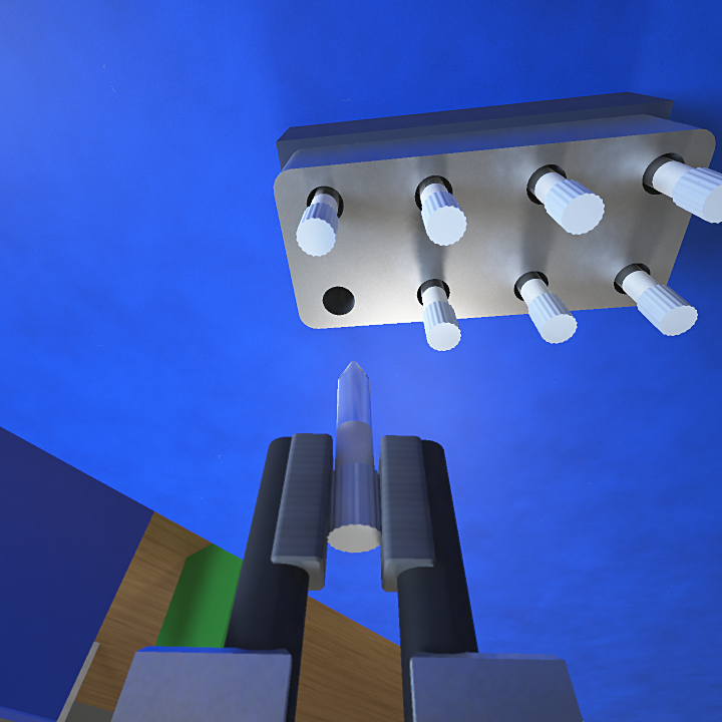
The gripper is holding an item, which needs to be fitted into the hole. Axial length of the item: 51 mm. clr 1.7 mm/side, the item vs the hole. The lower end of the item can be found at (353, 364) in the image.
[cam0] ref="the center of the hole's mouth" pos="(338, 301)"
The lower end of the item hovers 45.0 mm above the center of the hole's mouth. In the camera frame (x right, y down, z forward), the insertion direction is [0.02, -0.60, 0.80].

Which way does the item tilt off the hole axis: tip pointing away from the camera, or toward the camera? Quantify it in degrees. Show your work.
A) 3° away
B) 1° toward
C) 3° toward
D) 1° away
If it were straight, the item would be seen about 37° from end-on
It's seen about 40° from end-on
Its back end leans 40 - 37 = 3° away from the camera, so its tip points toward the camera
Answer: C
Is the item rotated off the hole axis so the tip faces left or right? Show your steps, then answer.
Tip at (353, 364)
50 mm back along its center line: (355, 532)
If it were straight, that would be at (344, 523)
The difference has a component of 11.7 px right
At about 5.28 px/mm, that's 11.7 / 5.28 = 2.2 mm
Its back end leans asin(2.2 / 50) = 3° that way, so its tip points left
Answer: left
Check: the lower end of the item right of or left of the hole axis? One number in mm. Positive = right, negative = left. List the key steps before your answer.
Tip at (353, 364), hole at (338, 301)
Gap along the axis ≈ 45.0 mm
Pushed straight in, it lands at (357, 290)
Its miss has a component of 18.0 px right
Scale that way ≈ 2.73 px/mm
Offset = 18.0 / 2.73 = 6.6 mm
Answer: 6.6
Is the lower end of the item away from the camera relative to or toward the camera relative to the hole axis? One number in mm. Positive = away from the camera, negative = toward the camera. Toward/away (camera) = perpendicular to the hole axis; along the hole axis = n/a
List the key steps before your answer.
Tip at (353, 364), hole at (338, 301)
Gap along the axis ≈ 45.0 mm
Pushed straight in, it lands at (357, 290)
Its miss has a component of 12.7 px toward the camera
Scale that way ≈ 2.44 px/mm
Offset = 12.7 / 2.44 = 5.2 mm
Answer: -5.2
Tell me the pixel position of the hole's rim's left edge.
(322, 299)
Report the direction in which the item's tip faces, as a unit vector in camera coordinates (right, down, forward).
[-0.02, -0.64, 0.76]
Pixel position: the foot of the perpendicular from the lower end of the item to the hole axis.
(329, 376)
